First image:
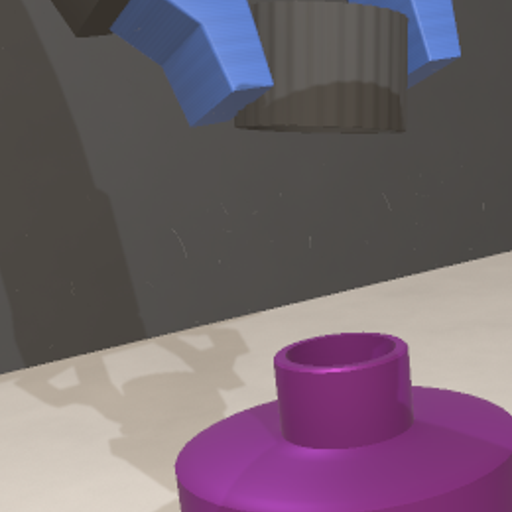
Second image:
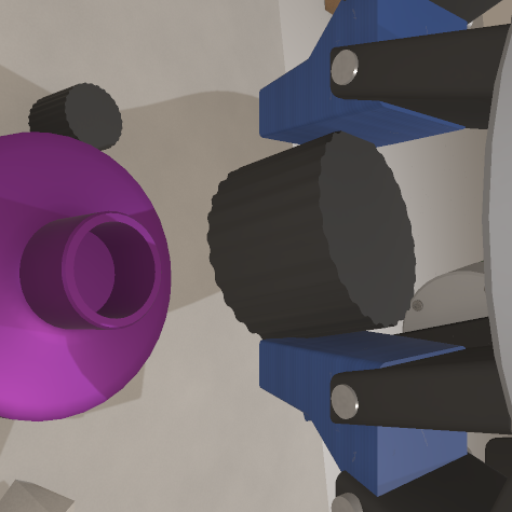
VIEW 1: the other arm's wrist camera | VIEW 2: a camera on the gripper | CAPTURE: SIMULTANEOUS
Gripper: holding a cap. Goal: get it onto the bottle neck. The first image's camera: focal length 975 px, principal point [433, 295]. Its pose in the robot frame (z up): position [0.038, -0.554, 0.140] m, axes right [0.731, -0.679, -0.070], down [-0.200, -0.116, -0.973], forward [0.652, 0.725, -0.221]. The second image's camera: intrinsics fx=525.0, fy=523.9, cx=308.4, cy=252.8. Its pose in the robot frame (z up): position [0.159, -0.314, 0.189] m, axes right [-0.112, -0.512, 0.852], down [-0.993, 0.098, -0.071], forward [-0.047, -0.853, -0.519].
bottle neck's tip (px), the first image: [340, 349]
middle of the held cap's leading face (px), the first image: [321, 129]
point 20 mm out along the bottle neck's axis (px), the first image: [331, 254]
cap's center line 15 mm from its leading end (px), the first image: [321, 52]
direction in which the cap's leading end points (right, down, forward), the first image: [-0.02, 0.99, 0.12]
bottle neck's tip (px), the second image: [117, 269]
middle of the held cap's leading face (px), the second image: [270, 252]
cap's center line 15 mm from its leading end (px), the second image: [338, 235]
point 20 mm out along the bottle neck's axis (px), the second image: [179, 264]
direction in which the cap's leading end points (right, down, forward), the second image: [-0.82, 0.20, 0.53]
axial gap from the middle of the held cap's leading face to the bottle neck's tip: 45 mm
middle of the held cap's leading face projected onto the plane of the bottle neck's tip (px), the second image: [114, 266]
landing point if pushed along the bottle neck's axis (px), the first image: [341, 347]
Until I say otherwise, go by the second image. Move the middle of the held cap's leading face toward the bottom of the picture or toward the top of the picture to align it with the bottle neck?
down
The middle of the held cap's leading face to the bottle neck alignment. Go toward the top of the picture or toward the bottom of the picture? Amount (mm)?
1 mm down
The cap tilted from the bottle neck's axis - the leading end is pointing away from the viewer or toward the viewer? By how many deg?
1 degree away
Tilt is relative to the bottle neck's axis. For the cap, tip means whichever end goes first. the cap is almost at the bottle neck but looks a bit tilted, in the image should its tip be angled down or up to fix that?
its tip should be angled up.
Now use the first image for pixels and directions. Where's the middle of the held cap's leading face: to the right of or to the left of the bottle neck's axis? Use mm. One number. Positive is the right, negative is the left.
0
